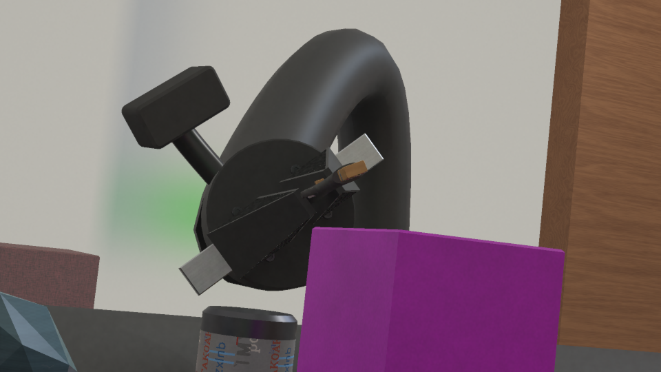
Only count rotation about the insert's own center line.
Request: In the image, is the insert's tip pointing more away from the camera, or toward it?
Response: Toward

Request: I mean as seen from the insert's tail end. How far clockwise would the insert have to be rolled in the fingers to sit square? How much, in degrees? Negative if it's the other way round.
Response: 16
